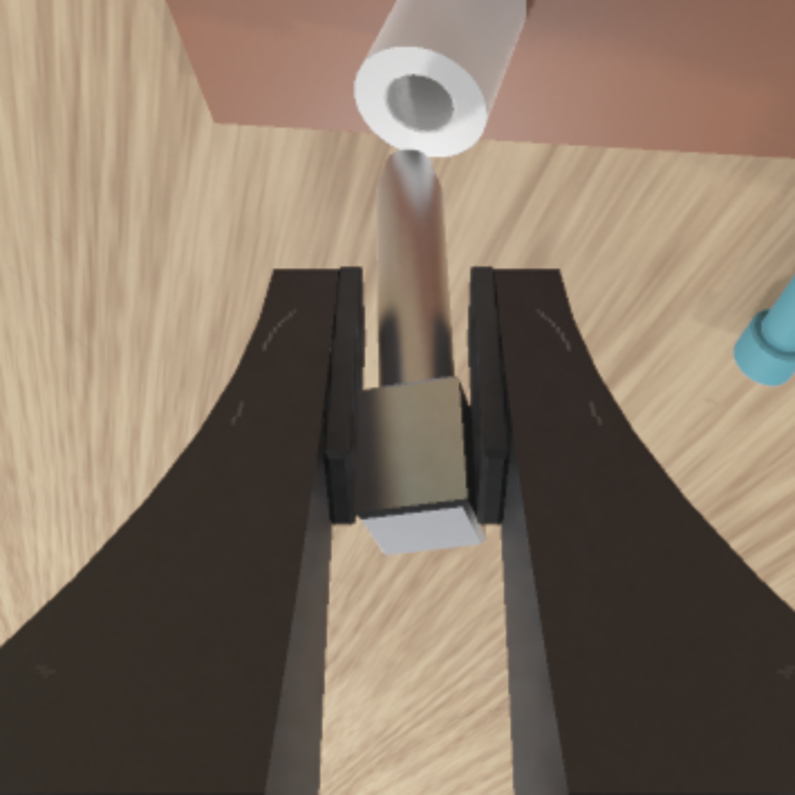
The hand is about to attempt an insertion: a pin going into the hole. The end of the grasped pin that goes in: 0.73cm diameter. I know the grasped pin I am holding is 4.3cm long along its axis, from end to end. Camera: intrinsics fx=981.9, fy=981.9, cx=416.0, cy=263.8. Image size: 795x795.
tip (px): x=408, y=164
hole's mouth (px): x=419, y=104
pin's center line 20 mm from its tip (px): x=414, y=313
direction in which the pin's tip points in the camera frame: [-0.03, -0.80, 0.60]
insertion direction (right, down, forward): [0.28, -0.72, 0.63]
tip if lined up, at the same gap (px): x=408, y=128
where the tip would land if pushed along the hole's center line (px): x=418, y=140
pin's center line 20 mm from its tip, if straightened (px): x=349, y=297
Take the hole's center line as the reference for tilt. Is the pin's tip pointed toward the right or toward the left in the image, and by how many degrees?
Toward the left, 19.0°
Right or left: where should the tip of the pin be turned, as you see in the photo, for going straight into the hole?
right
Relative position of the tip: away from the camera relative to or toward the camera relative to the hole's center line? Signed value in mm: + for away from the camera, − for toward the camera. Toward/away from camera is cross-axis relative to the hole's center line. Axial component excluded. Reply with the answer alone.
5
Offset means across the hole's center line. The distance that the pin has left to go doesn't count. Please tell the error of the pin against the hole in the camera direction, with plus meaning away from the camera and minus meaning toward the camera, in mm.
+5 mm
